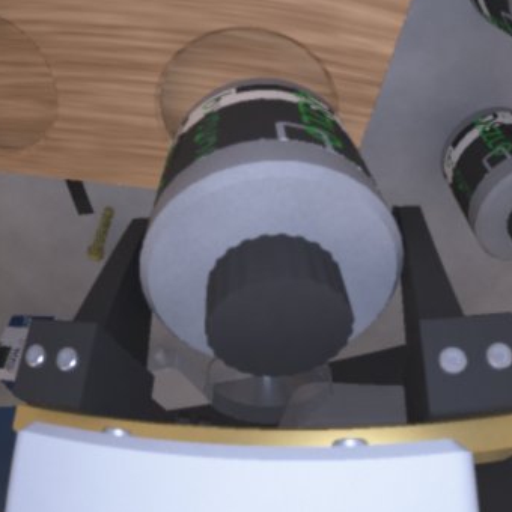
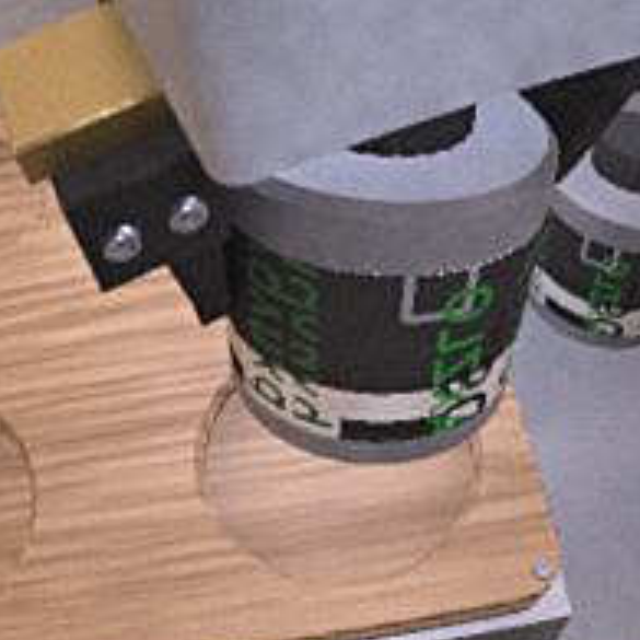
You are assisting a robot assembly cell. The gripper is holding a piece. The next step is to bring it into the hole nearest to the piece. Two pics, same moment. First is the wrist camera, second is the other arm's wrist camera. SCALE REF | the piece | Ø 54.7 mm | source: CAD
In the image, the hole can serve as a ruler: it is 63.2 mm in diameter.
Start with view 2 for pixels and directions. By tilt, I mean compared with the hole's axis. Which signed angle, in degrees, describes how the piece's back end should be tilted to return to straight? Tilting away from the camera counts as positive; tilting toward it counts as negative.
-13°
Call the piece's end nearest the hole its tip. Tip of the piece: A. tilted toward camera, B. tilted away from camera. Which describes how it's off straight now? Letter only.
A
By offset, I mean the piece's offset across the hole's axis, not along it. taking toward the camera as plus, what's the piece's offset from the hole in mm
-3.9 mm
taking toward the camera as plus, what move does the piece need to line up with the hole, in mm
+3.9 mm
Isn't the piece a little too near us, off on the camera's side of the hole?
No
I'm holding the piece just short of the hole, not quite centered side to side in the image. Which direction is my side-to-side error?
Rightward.
